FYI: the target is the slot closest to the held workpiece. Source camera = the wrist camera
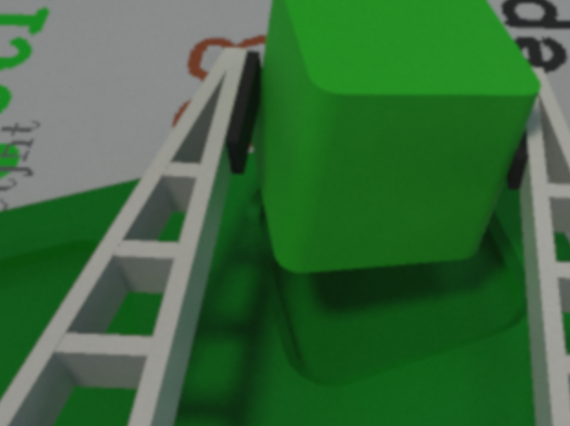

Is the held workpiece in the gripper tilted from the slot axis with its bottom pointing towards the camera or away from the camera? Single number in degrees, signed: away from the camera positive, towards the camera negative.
-10

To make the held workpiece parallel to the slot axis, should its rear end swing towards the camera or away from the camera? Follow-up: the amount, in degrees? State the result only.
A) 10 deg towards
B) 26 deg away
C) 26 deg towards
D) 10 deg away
A

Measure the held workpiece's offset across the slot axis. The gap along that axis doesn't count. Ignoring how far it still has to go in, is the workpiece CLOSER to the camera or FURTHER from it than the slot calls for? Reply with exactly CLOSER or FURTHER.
FURTHER

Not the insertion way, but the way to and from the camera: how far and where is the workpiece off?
4.5 mm too far from the camera

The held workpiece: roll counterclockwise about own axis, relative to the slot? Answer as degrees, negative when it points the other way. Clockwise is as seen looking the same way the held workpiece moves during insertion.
-5

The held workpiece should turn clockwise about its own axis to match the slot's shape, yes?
No

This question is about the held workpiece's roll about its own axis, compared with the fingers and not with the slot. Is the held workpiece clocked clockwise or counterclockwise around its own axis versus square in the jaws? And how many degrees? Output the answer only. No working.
18 deg counterclockwise

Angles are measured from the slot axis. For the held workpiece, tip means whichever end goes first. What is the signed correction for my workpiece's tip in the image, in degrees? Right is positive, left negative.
10°

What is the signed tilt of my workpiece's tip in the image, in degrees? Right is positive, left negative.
-10°

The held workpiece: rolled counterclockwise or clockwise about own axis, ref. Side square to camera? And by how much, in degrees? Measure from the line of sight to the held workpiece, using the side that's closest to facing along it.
24 deg counterclockwise

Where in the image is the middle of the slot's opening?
(386, 247)

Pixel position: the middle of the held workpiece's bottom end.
(361, 190)

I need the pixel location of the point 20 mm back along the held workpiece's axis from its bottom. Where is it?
(383, 106)

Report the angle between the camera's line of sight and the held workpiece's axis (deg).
48

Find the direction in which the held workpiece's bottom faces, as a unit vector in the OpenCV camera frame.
[-0.25, 0.79, 0.56]

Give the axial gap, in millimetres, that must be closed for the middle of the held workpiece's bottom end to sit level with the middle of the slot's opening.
12.6 mm

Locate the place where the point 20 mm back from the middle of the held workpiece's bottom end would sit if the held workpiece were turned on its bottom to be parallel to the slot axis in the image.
(362, 119)

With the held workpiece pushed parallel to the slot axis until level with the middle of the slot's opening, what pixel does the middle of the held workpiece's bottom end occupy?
(360, 228)

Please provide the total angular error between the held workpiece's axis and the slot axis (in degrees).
14
